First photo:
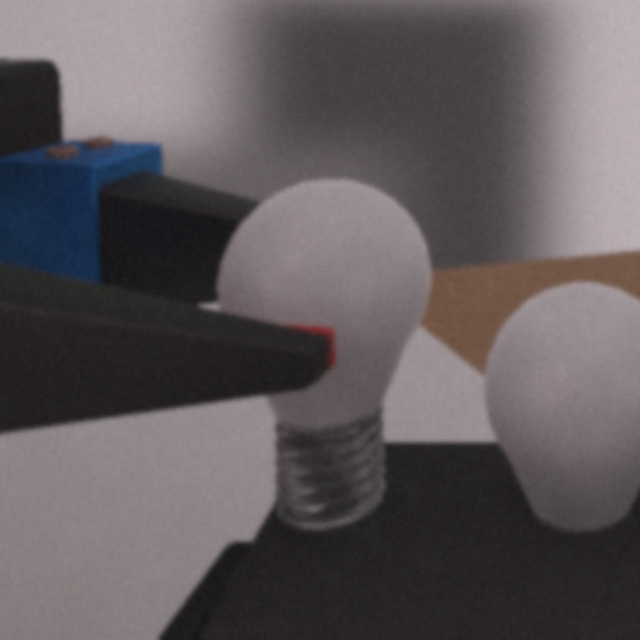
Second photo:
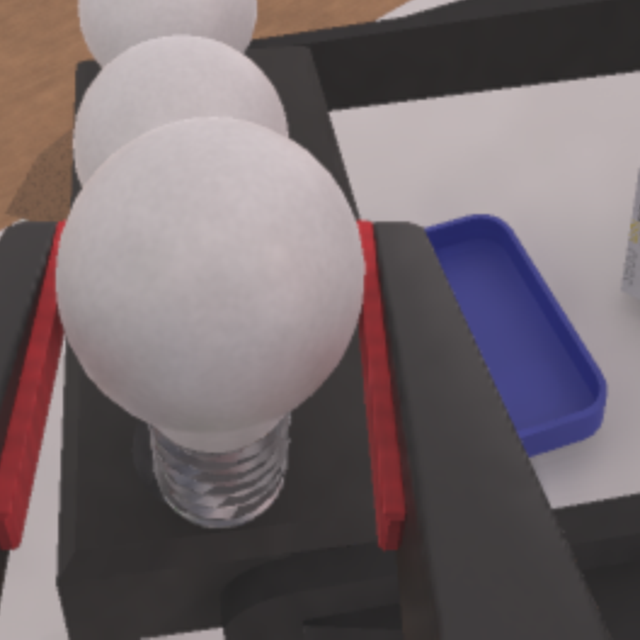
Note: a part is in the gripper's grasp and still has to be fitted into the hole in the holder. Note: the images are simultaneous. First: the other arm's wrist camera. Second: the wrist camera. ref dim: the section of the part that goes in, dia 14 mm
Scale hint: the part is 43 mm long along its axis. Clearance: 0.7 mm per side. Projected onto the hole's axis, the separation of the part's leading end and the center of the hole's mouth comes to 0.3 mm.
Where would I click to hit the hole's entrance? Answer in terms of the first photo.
[357, 496]

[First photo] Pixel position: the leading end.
[331, 501]

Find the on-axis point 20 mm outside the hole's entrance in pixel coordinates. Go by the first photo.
[354, 354]

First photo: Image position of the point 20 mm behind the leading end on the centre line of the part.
[329, 356]

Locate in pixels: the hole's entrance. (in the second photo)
[205, 442]

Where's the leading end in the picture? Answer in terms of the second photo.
[221, 466]

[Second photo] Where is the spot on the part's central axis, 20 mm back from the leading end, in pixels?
[215, 344]

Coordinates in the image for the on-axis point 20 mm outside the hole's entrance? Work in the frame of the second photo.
[201, 320]

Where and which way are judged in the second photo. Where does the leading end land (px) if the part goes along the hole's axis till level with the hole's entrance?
[221, 467]

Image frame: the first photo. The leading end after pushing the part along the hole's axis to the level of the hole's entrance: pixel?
[331, 503]

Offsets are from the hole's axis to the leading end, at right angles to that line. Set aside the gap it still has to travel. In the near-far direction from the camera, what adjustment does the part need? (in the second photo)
Move it farther from the camera.

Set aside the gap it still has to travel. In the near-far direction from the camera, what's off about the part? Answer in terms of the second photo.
It's too near the camera.

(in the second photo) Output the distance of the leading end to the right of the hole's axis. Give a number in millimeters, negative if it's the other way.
1.6

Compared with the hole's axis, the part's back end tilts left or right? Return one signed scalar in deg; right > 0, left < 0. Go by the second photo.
-1

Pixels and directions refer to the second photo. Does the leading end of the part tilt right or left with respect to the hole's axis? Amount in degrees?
1° right

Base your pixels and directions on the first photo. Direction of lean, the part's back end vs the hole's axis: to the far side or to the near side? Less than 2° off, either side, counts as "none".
none

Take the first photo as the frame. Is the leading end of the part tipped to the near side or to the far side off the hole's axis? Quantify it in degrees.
1° to the near side
